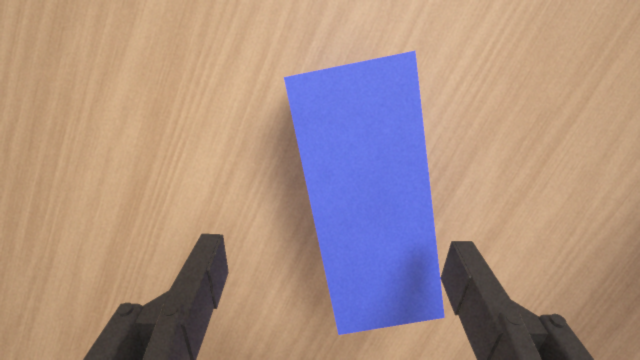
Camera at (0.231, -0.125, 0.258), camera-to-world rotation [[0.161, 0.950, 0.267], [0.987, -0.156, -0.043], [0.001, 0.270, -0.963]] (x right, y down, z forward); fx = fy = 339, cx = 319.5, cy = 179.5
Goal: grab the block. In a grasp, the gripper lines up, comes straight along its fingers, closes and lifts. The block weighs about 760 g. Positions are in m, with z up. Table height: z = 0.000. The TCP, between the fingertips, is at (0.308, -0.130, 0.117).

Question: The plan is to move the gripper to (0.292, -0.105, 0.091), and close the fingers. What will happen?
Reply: It slips out of the fingers as they lift.

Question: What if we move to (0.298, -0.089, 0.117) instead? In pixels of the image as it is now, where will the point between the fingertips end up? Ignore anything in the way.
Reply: (423, 224)

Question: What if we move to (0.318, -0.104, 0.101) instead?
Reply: (387, 251)
